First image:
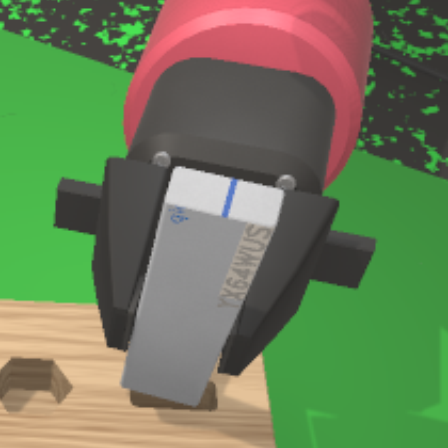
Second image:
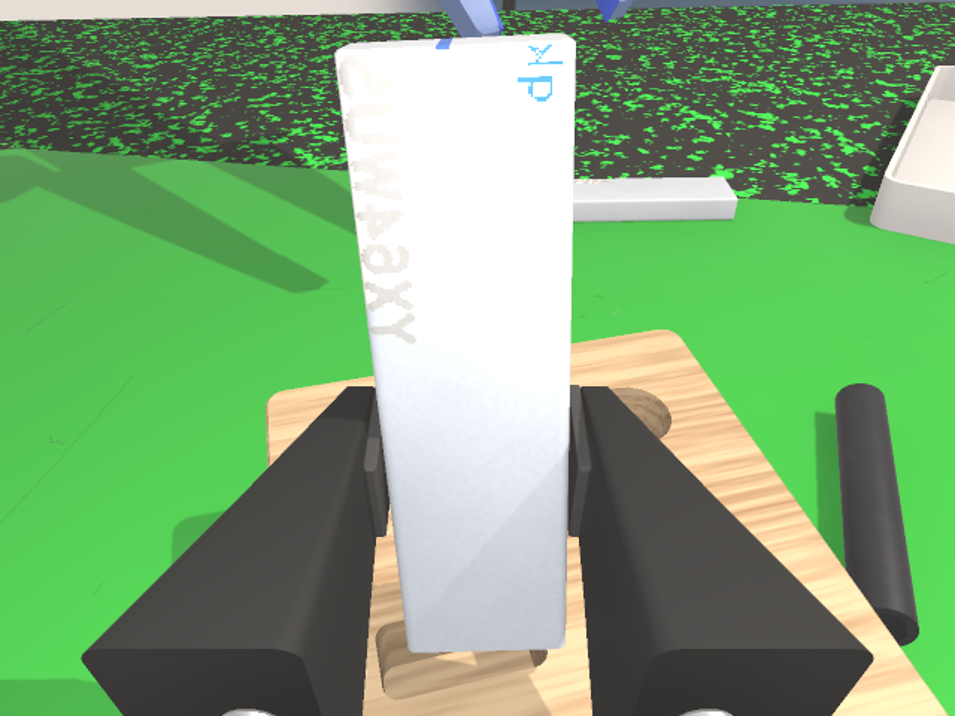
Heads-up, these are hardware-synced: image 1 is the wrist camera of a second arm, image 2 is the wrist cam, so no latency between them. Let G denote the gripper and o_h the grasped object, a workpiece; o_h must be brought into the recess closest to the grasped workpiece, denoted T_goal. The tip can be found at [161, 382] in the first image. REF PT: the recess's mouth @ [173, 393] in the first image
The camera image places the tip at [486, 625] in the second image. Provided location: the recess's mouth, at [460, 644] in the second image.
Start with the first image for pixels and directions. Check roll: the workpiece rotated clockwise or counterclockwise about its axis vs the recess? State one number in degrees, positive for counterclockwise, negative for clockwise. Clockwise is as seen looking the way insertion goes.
-13.8

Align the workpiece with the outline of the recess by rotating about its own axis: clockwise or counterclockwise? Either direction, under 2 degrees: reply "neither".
counterclockwise

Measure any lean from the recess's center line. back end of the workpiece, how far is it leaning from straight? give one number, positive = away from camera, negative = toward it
-14.1°

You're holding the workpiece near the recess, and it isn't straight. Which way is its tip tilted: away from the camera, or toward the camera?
away
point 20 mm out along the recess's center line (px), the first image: [186, 346]
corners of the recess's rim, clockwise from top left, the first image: [129, 375], [215, 380], [218, 411], [130, 406]
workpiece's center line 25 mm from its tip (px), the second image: [479, 496]
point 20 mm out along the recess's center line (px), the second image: [458, 574]
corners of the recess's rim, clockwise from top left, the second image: [373, 626], [528, 591], [551, 662], [384, 703]
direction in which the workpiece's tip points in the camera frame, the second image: [0.04, 0.89, 0.46]
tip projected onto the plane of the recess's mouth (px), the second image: [486, 639]
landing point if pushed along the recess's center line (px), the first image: [159, 392]

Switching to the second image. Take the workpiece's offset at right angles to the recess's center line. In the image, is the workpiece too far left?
No

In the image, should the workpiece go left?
Yes
